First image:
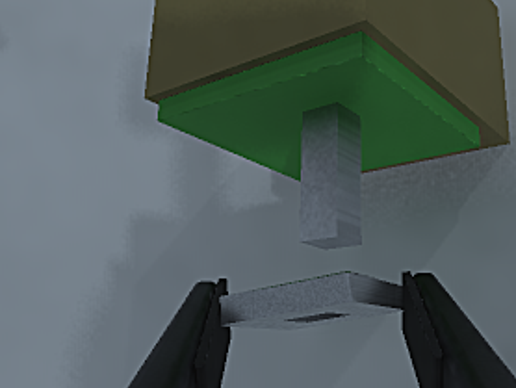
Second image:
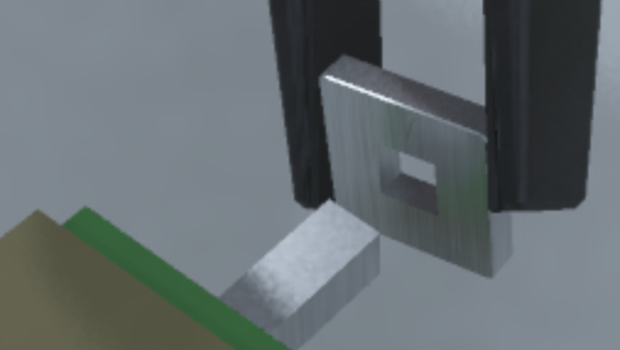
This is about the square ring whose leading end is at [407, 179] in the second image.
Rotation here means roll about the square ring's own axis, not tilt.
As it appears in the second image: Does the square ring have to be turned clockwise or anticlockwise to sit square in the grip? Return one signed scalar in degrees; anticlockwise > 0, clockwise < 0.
+27
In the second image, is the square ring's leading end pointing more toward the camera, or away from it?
toward
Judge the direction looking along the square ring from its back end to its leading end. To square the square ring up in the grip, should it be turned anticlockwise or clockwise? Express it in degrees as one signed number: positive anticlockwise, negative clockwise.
-27
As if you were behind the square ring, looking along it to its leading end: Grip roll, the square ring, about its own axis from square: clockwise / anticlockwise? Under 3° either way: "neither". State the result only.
anticlockwise
